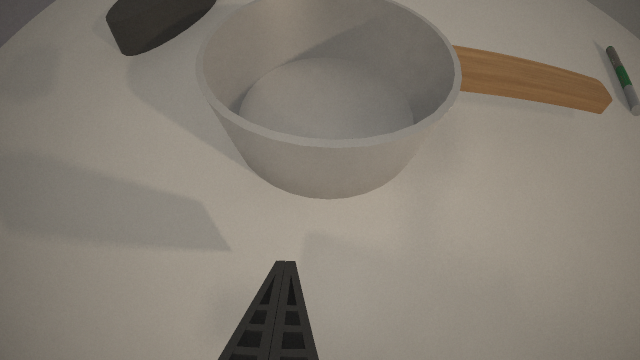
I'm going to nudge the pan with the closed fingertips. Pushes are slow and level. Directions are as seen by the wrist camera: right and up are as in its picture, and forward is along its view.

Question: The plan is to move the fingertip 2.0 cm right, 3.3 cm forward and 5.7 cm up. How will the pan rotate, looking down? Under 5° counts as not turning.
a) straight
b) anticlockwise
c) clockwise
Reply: a
